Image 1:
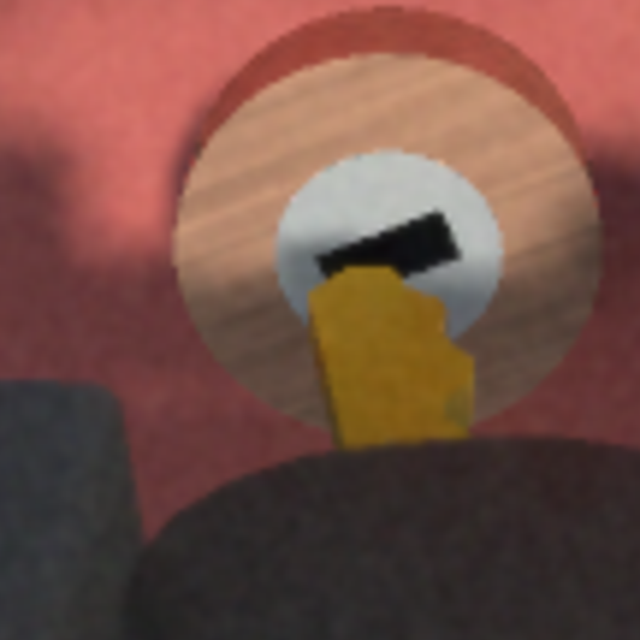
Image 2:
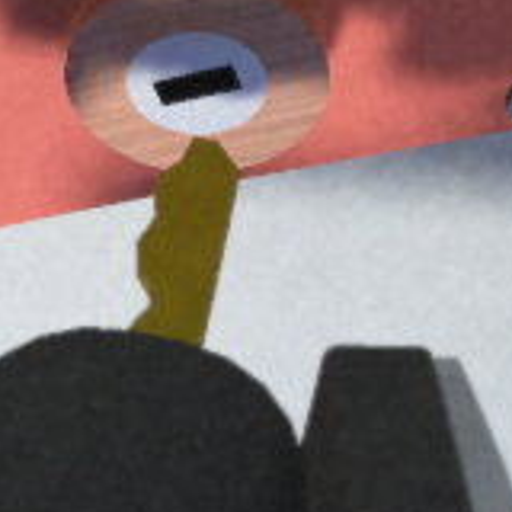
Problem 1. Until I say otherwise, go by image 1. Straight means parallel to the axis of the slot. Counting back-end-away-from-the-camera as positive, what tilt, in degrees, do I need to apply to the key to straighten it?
4 degrees

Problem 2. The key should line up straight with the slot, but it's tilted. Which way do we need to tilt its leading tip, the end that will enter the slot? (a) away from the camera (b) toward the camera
b

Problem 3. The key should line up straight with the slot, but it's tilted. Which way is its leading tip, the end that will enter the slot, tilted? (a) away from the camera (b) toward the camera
a

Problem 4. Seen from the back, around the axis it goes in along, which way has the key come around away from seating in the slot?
Clockwise

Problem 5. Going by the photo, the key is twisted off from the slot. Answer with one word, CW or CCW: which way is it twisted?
CW

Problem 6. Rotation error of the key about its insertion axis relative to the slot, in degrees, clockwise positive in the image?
+23

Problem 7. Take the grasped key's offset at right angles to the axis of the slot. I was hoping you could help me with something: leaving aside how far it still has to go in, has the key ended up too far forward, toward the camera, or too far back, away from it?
forward

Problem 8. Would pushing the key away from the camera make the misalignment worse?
No

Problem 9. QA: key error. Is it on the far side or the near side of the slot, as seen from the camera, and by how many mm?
Near side, 1 mm

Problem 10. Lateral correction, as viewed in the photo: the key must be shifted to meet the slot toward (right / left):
Right

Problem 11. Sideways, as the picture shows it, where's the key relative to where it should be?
Too far left

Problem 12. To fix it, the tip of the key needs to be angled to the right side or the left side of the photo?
It needs to be angled to the right side.

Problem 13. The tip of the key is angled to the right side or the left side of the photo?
It is angled to the left side.
